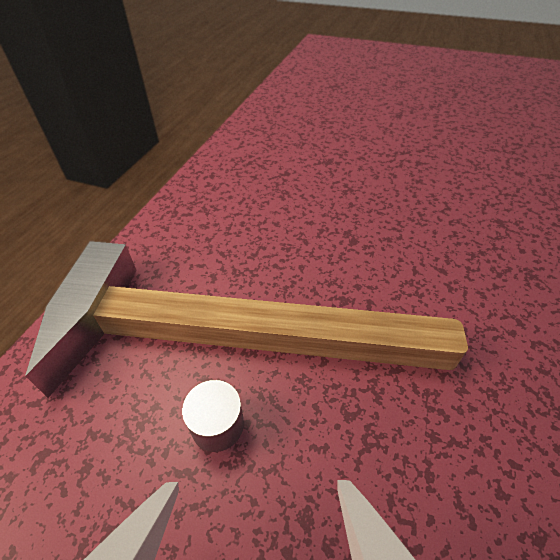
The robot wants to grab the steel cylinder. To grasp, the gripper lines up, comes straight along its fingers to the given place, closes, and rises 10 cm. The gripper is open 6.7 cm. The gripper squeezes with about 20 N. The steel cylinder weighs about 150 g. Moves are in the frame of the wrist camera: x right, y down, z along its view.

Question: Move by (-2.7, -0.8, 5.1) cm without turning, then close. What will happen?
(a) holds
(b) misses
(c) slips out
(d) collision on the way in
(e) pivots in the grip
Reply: a

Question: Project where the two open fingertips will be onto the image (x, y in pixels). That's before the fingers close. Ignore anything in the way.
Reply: (153, 423) and (274, 421)

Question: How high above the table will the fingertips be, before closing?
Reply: 1.4 cm
